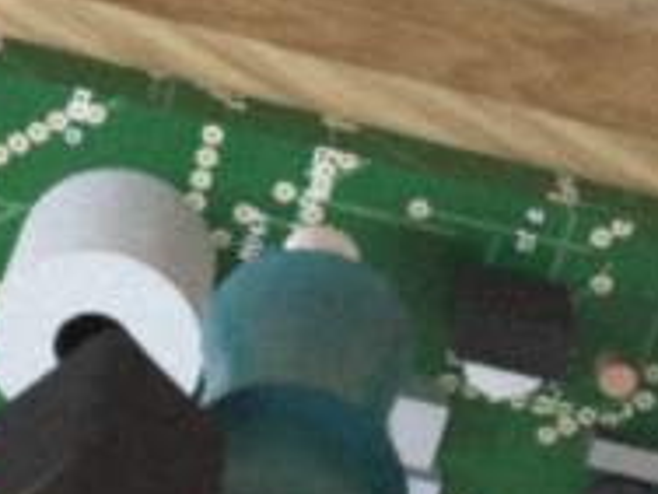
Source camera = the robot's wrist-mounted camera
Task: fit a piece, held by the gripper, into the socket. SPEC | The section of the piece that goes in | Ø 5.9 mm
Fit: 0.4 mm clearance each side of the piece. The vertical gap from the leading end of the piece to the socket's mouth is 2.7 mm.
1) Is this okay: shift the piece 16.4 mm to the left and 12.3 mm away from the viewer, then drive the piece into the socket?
No. Tilt the piece's tail end 3° to the right and 3° away from the viewer, pivoting on its tip. Then make that move, and guide it straight in.
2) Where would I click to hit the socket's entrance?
[94, 348]
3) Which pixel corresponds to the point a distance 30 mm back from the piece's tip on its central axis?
[288, 461]
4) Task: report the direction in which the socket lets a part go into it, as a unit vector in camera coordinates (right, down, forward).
[0.03, -0.37, 0.93]
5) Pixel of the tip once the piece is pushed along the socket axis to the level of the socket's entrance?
[320, 243]
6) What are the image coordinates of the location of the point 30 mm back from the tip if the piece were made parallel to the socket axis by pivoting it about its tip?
[313, 486]
